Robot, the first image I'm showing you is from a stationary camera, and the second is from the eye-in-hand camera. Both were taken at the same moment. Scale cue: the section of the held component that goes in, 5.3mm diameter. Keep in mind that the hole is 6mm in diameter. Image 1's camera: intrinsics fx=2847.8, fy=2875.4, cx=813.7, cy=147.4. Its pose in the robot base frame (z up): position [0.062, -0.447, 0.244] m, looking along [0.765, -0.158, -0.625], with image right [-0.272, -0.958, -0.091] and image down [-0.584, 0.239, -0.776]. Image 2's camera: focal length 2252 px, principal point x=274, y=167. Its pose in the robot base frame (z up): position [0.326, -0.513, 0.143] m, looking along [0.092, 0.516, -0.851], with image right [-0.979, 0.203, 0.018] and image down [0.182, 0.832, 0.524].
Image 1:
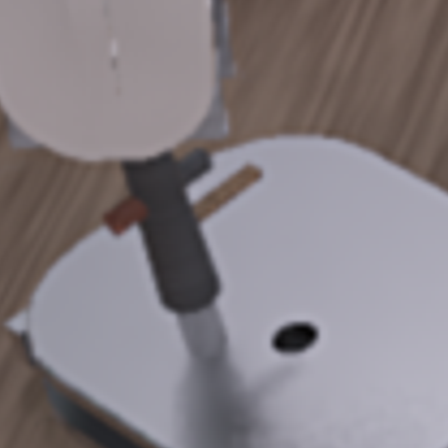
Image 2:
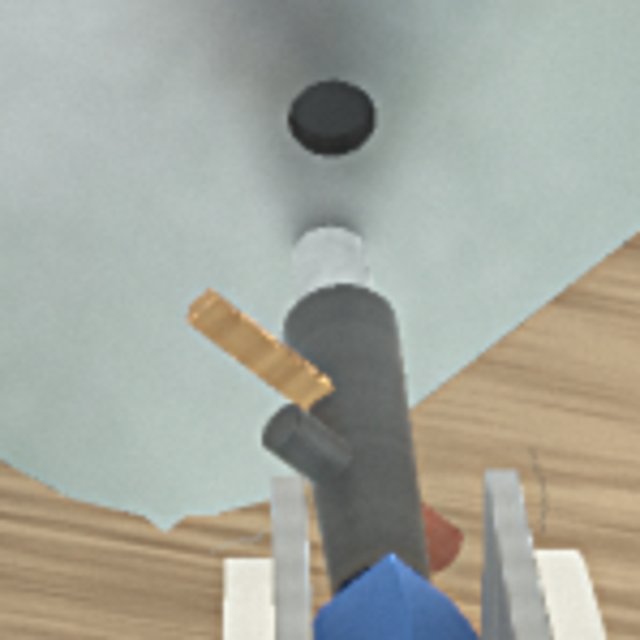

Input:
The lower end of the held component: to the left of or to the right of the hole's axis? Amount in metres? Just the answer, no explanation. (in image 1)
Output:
left, 0.0104 m
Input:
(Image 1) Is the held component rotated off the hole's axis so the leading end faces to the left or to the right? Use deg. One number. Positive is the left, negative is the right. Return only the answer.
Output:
-1
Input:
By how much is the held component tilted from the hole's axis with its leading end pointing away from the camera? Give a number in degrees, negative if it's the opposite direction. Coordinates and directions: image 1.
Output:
3
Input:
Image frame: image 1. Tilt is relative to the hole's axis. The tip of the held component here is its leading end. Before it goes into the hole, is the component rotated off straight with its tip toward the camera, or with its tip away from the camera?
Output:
It's rotated with its tip away from the camera.
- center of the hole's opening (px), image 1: x=294, y=337
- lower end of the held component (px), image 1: x=207, y=343
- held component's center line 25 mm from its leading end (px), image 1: x=158, y=194
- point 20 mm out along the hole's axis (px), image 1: x=260, y=213
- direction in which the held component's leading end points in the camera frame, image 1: [0.09, 0.74, 0.66]
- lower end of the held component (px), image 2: x=328, y=256
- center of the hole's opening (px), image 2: x=332, y=118
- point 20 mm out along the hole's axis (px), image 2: x=345, y=287
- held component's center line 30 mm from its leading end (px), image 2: x=374, y=542
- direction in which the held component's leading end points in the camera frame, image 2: [-0.07, -0.53, 0.85]
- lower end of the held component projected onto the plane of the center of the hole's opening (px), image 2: x=328, y=251
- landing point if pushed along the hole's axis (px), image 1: x=208, y=347
